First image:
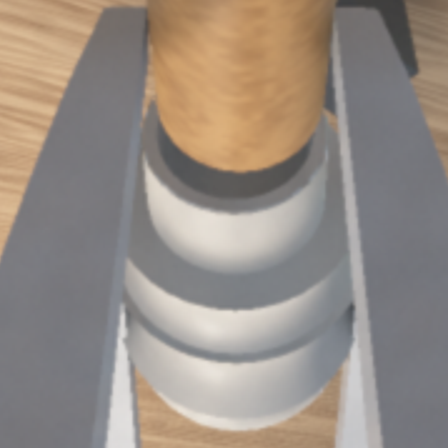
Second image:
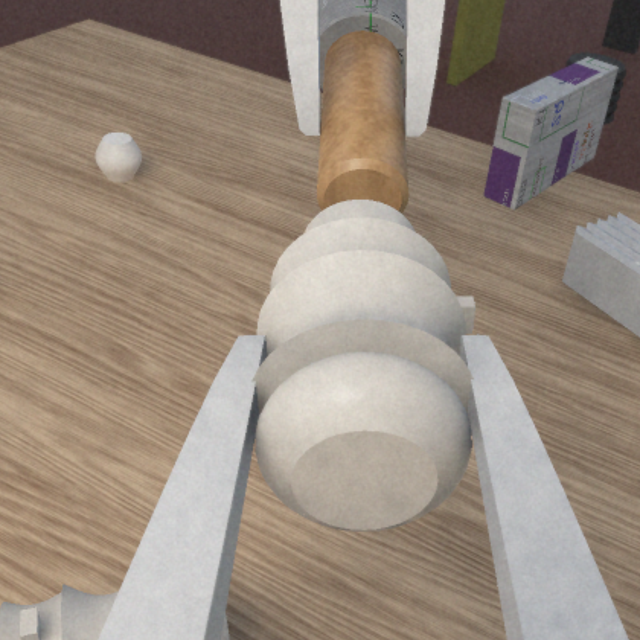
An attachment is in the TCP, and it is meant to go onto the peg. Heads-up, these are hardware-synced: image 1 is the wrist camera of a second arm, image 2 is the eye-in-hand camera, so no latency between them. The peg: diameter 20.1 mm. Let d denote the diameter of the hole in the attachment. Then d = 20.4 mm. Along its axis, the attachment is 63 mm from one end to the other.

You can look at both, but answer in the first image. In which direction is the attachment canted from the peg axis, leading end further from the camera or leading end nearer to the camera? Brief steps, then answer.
Leading end at (235, 130)
50 mm back along its center line: (239, 307)
If it were straight, that would be at (234, 262)
The difference has a component of 47.0 px nearer to the camera
At about 6.2 px/mm, that's 47.0 / 6.2 = 7.6 mm
Its rear end leans asin(7.6 / 50) = 9° that way, so its leading end points further from the camera
=> further

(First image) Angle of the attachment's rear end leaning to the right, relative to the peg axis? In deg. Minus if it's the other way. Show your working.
Leading end at (235, 130)
50 mm back along its center line: (239, 307)
If it were straight, that would be at (234, 262)
The difference has a component of 4.4 px to the right
At about 6.34 px/mm, that's 4.4 / 6.34 = 0.7 mm
Its rear end leans asin(0.7 / 50) = 1° that way, so its leading end points to the left
=> 1

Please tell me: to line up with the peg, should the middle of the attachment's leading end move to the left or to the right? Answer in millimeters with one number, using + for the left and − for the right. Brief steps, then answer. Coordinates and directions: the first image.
Leading end at (235, 130), peg at (240, 98)
Gap along the axis ≈ 13.7 mm
Pushed straight on, it lands at (235, 83)
Its miss has a component of 5.1 px to the left
Scale that way ≈ 8.25 px/mm
Offset = 5.1 / 8.25 = 0.6 mm
=> -0.6

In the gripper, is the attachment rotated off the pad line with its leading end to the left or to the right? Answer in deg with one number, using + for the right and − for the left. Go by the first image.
-1

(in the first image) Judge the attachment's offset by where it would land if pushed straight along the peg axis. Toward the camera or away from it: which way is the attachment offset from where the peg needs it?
Away

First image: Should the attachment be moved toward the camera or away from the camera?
toward the camera
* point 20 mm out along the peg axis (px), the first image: (239, 164)
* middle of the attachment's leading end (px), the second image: (359, 249)
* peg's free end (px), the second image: (362, 200)
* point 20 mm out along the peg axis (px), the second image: (362, 263)
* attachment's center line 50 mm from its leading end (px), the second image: (363, 421)
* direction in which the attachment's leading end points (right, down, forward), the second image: [-0.03, -0.60, 0.80]
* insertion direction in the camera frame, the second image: [-0.01, -0.71, 0.70]
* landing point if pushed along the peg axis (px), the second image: (360, 207)

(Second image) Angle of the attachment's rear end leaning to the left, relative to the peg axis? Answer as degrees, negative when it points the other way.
-1
